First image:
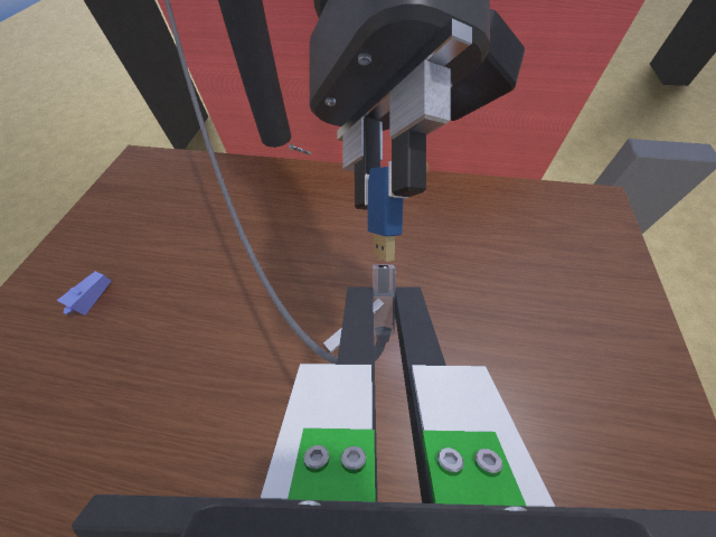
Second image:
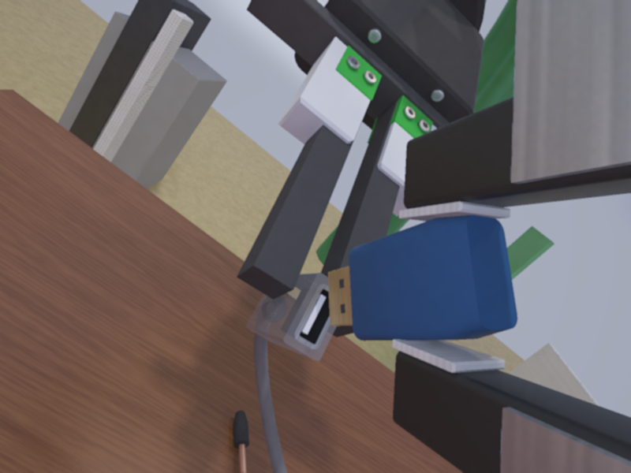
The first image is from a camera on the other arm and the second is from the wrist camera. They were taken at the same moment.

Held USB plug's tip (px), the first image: [383, 258]
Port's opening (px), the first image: [383, 266]
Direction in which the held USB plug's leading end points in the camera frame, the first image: [0.00, 0.97, 0.26]
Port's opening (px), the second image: [318, 316]
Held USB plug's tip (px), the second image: [337, 298]
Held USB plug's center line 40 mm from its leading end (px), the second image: [487, 271]
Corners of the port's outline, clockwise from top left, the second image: [322, 288], [338, 297], [315, 345], [298, 335]
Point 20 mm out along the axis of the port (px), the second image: [365, 324]
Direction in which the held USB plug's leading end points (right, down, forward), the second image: [-0.48, 0.23, 0.85]
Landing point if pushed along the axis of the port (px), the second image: [328, 298]
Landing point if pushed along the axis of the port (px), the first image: [383, 267]
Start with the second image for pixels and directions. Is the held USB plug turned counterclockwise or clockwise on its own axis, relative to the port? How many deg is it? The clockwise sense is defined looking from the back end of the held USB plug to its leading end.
Counterclockwise, 28°
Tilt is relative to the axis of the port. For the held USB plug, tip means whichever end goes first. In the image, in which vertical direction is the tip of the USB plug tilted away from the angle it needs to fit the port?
Down
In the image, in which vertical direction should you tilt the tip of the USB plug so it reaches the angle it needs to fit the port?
Up
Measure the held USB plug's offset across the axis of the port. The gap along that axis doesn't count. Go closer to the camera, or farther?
Closer.
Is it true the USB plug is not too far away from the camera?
No
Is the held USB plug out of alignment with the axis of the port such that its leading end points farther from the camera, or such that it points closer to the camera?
Closer
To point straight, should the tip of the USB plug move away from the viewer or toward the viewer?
away
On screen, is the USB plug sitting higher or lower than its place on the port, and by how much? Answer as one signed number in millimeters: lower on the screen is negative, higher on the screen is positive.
+4.4 mm
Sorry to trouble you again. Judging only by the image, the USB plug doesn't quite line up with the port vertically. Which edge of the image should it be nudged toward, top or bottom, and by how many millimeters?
Bottom, 4.4 mm
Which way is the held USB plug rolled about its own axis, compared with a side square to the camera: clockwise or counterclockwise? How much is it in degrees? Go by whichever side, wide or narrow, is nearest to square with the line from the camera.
Clockwise, 9°
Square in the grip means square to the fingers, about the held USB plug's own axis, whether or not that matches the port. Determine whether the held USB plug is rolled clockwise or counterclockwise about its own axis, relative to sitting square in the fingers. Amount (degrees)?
Clockwise, 1°
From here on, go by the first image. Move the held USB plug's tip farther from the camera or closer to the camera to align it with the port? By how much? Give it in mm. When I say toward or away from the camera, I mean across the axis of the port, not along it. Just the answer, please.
Farther, 4.9 mm
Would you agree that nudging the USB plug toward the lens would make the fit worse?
Yes
